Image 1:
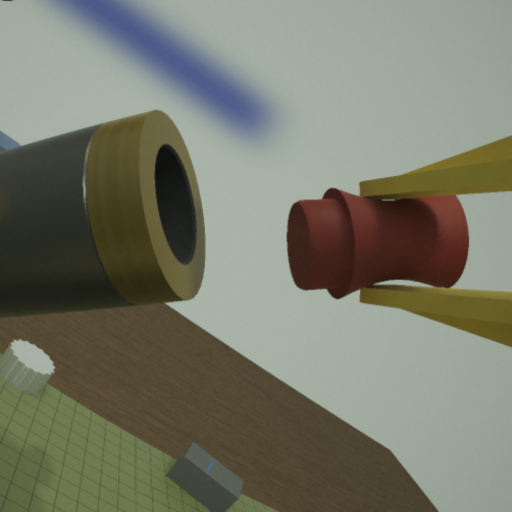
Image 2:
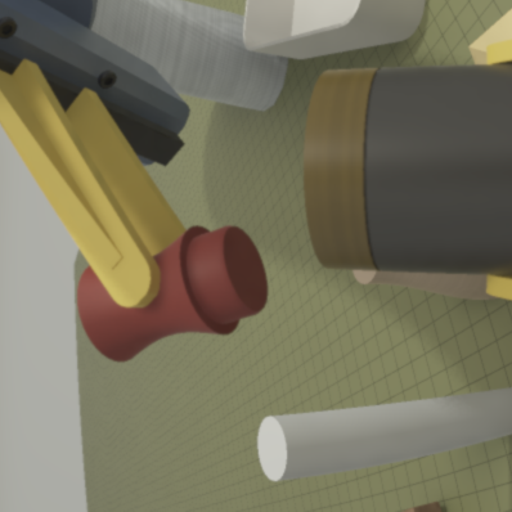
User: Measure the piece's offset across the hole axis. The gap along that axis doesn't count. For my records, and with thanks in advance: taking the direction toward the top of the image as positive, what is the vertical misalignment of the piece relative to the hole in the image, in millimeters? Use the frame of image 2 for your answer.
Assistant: -16.0 mm
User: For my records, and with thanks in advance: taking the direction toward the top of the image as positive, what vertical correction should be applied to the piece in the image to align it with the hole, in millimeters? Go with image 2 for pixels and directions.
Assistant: +16.0 mm
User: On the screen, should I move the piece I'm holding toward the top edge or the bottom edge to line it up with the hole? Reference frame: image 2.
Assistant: top
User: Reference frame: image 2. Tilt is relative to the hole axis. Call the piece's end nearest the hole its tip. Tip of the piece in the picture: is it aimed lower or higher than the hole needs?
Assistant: higher
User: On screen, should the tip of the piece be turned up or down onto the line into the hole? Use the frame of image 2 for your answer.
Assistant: down
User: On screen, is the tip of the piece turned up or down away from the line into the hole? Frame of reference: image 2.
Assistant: up
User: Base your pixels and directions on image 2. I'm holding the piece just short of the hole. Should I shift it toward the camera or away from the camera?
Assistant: I should shift it toward the camera.
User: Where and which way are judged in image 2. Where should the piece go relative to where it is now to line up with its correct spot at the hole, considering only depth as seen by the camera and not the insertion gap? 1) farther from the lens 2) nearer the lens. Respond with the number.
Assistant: 2
